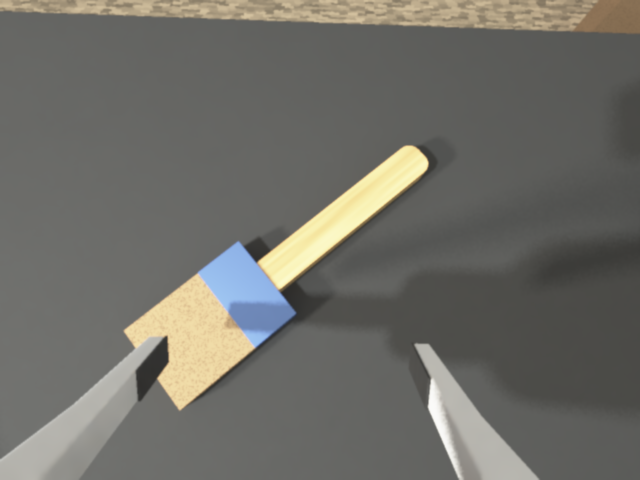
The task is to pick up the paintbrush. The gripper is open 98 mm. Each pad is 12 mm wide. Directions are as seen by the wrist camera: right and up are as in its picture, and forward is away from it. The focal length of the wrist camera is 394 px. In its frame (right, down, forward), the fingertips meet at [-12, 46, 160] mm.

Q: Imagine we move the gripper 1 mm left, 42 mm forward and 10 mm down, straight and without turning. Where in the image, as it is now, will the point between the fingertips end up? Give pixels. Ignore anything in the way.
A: [294, 347]

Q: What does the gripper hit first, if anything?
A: The paintbrush

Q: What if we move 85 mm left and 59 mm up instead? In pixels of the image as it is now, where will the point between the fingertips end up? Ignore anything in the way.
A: [80, 207]

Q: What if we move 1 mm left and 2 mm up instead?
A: [286, 346]
